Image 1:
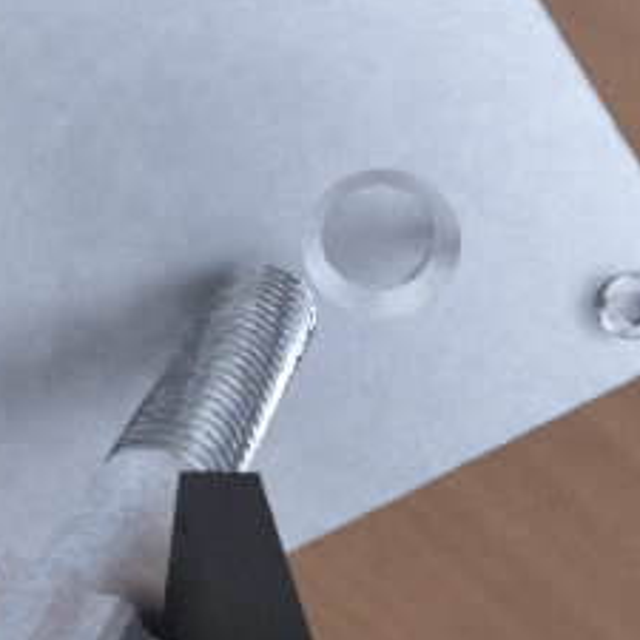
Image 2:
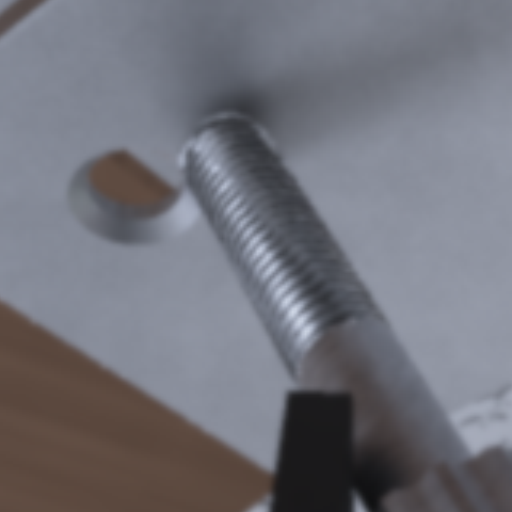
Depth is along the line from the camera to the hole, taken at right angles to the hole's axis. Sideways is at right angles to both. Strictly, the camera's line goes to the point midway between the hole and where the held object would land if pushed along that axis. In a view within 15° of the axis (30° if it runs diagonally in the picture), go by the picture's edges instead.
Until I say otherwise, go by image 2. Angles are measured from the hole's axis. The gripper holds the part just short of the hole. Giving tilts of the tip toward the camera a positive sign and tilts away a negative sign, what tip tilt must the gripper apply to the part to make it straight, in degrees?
+12.0°

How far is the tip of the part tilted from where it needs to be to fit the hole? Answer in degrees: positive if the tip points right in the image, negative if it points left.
-14.7°

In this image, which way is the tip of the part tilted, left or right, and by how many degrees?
Left, 14.7 degrees

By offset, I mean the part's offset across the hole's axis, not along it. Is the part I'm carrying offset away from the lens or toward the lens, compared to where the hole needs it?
It's offset toward the lens.

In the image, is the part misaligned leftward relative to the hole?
No
